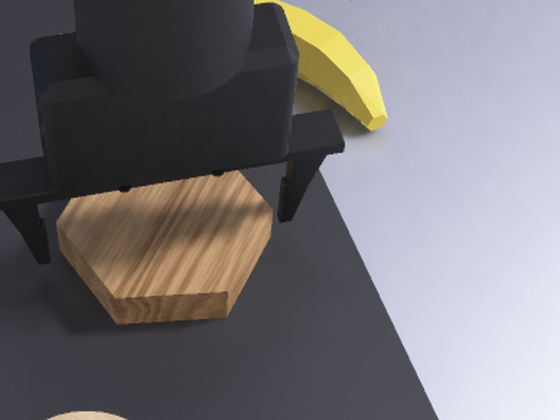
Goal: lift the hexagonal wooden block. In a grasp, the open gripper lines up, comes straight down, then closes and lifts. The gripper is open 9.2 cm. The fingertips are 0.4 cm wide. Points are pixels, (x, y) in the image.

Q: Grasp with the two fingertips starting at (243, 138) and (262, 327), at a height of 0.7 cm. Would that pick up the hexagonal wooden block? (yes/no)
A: no
